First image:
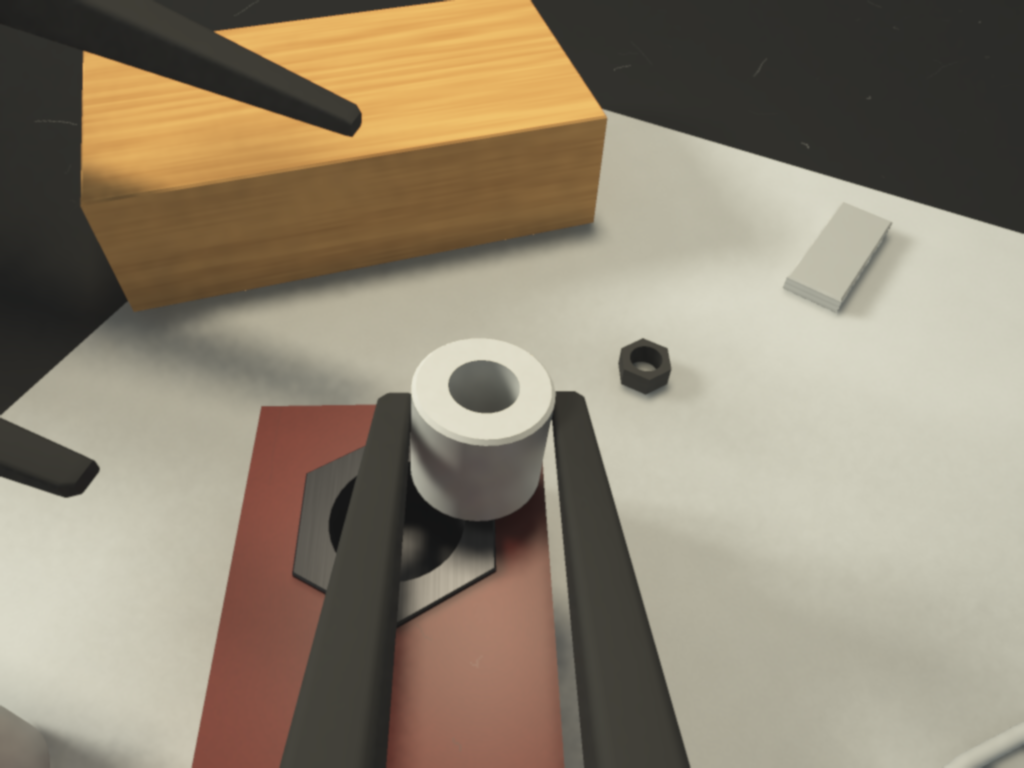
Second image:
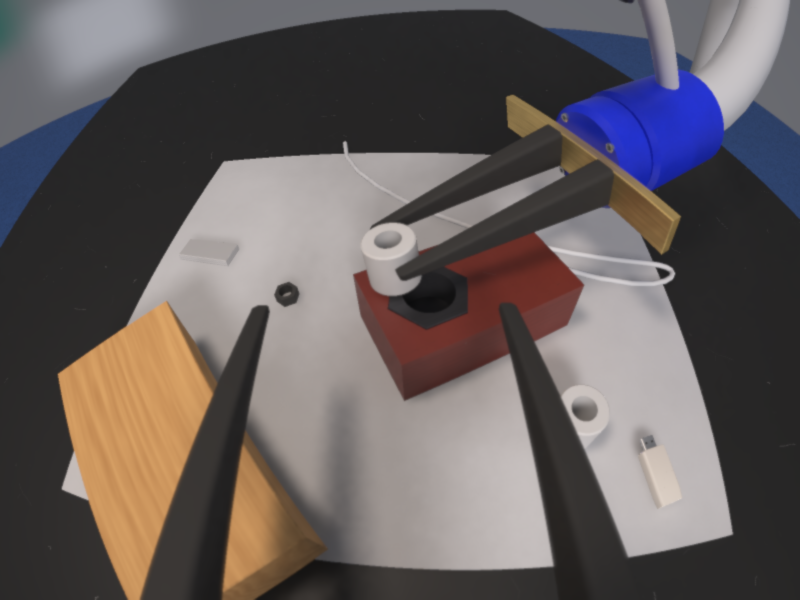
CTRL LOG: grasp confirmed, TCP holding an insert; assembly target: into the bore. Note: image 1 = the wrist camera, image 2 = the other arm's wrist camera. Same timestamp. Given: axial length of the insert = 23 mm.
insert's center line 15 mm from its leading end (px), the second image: [390, 253]
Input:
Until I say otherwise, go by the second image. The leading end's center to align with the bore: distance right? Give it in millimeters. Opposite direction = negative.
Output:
16
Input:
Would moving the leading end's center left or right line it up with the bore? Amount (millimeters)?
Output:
16 mm right
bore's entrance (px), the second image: [428, 291]
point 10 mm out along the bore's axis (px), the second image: [429, 277]
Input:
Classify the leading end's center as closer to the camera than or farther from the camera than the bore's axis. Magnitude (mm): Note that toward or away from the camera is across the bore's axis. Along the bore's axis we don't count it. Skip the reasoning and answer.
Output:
9 mm farther
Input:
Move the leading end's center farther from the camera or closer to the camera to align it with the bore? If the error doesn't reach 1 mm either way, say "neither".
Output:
closer
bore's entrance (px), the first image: [397, 518]
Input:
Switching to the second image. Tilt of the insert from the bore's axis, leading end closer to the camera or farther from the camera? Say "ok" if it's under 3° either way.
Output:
ok
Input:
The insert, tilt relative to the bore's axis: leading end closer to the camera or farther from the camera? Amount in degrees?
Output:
2° closer
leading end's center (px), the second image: [395, 276]
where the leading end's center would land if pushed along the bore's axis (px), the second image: [395, 278]
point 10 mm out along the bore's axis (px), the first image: [392, 491]
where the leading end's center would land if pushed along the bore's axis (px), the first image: [475, 469]
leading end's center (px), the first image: [475, 465]
